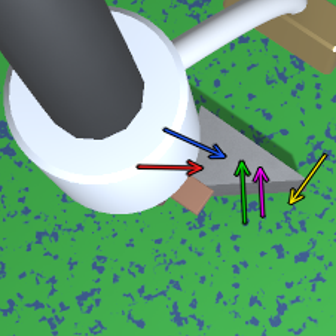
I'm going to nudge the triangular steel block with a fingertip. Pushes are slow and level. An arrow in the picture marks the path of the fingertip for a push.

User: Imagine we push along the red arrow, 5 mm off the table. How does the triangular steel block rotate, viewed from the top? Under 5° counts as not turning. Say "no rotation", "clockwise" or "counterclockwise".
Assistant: no rotation
